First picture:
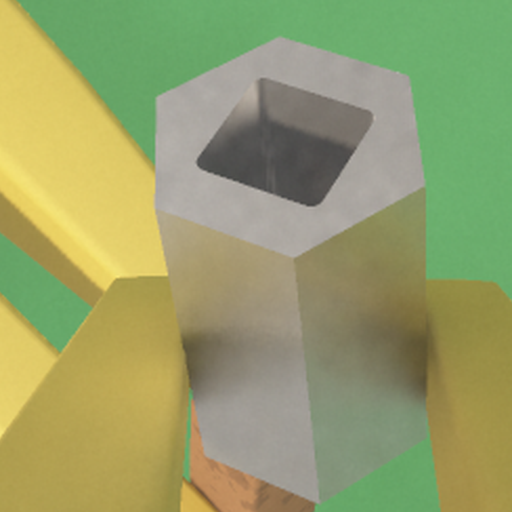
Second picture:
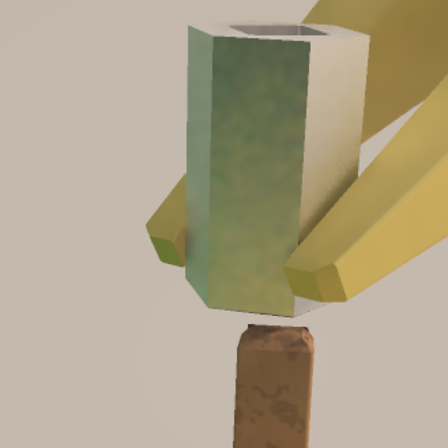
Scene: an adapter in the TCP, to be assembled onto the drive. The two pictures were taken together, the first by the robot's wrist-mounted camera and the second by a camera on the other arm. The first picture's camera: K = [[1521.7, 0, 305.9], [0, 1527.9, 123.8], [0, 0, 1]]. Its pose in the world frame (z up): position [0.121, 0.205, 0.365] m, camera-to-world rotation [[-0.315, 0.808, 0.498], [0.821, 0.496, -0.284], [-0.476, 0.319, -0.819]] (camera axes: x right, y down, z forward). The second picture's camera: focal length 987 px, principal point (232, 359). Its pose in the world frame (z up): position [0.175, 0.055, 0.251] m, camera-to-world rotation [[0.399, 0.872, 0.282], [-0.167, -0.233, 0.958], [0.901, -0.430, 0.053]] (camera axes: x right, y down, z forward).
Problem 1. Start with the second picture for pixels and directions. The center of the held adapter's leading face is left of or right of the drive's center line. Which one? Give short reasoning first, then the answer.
Leading end at (265, 288), drive at (277, 330)
Gap along the axis ≈ 4.7 mm
Pushed straight on, it lands at (263, 323)
Its miss has a component of 14.4 px left
Scale that way ≈ 7.77 px/mm
Offset = 14.4 / 7.77 = 1.9 mm
So: Left
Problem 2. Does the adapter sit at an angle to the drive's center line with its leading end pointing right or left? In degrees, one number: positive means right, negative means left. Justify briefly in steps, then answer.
Leading end at (265, 288)
30 mm back along its center line: (276, 47)
If it were straight, that would be at (276, 46)
The difference has a component of 0.1 px right
At about 8.34 px/mm, that's 0.1 / 8.34 = 0.0 mm
Its tail end leans asin(0.0 / 30) = 0° that way
So: 0
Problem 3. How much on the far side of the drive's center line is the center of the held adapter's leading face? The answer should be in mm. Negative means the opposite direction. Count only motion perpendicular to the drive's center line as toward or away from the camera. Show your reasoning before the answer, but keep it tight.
The second picture: leading end at (265, 288), drive at (277, 330)
The first picture: leading end at (312, 394), drive at (263, 399)
Let g be the gap along the axis, d the offset away from the second picture's camera, and s the offset to the right in the second picture
s ≈ -1.8 mm
In the second picture it looks 5.4 mm out along the axis: 0.98 g + 0.2 d = 5.4
In the first picture it looks 4.2 mm across the axis (right is positive): 0.74 d - 0.67 s = 4.2
Solving: g = 4.7 mm, d = 4.0 mm
So: +4.0
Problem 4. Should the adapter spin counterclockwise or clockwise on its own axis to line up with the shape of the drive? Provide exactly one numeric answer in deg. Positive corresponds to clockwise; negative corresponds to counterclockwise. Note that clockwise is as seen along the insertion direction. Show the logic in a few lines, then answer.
Across its leading end, its midline runs from (195, 293) to (331, 283)
Matched to the drive, that would run from (193, 284) to (337, 292)
So it's rolled about 22° counterclockwise
So: +22
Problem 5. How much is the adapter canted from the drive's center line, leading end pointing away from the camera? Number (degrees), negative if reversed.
+11
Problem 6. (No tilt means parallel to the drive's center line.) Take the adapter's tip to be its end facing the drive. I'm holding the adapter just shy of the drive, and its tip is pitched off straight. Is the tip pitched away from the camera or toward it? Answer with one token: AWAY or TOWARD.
AWAY
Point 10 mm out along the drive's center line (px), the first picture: (269, 347)
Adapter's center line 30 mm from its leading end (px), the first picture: (288, 158)
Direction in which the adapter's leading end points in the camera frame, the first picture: [0.06, 0.69, 0.72]
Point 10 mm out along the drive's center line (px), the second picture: (281, 251)
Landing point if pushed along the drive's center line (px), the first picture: (308, 417)
